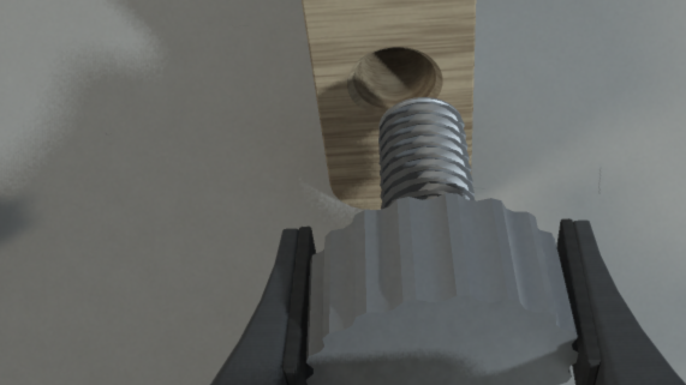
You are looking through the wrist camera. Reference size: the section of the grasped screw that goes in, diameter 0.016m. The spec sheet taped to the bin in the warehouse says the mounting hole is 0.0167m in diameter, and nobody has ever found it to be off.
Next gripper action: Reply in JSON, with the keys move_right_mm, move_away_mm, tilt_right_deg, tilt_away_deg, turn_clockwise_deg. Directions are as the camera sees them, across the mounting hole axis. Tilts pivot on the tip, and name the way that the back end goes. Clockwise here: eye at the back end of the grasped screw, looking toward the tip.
{"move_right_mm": -4.3, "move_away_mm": 3.1, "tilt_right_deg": 0, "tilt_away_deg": -1, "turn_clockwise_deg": 0}
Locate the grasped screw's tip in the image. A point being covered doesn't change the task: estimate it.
x=420, y=125
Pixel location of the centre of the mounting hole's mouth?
x=395, y=83
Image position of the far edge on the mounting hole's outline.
x=397, y=113
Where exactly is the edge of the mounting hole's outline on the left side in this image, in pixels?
x=353, y=86
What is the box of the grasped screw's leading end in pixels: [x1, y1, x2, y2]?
[381, 97, 459, 151]
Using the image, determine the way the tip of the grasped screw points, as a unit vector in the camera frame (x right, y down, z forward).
[-0.06, -0.68, 0.73]
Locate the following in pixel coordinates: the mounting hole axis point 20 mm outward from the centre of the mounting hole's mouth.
x=399, y=157
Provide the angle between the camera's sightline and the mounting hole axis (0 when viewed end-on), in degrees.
42°
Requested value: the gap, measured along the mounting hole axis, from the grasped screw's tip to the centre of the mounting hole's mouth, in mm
15.3 mm
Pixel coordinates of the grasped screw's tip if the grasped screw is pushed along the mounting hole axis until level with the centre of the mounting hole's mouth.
x=415, y=70
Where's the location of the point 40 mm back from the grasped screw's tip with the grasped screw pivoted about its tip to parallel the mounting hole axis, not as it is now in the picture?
x=439, y=320
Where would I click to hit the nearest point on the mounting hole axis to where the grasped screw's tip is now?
x=398, y=139
